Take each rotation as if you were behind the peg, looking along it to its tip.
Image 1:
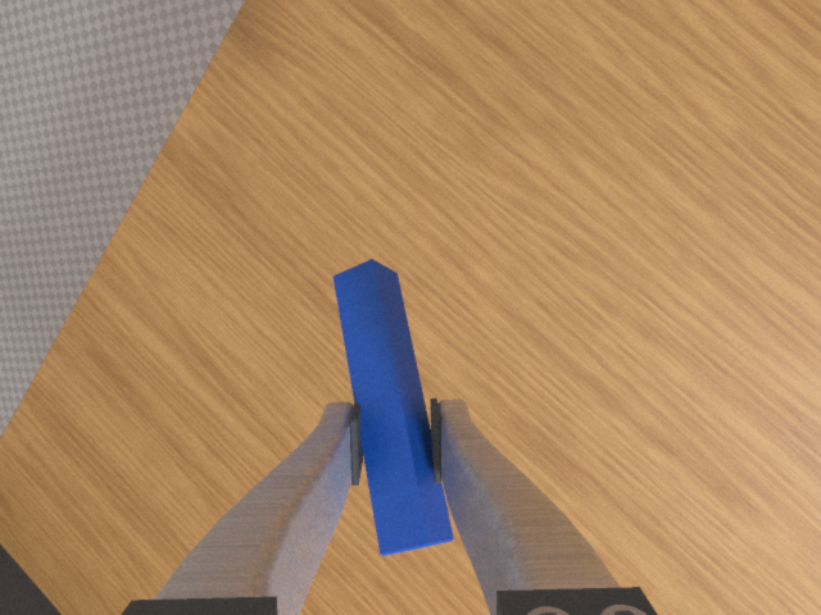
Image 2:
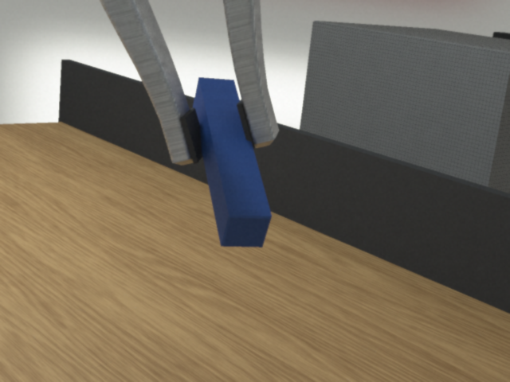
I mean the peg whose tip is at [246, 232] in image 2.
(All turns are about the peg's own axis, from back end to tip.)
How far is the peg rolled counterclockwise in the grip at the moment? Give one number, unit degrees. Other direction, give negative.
29
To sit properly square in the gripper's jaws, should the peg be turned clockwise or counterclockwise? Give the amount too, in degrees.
Clockwise, 29°
